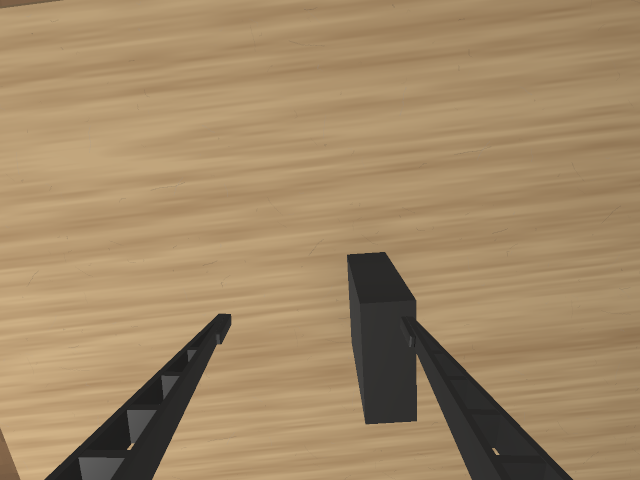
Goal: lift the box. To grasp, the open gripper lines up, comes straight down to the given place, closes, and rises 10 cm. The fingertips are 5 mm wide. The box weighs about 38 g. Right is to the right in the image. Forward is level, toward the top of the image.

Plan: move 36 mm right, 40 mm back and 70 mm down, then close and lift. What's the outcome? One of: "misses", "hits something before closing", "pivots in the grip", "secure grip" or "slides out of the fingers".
secure grip

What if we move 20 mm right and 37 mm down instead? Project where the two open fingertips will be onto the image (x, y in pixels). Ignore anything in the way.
(289, 284) and (424, 286)

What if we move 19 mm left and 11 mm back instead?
(184, 344) and (350, 347)

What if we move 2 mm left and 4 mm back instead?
(228, 327) and (395, 329)

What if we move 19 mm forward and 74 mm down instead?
(259, 230) and (374, 232)
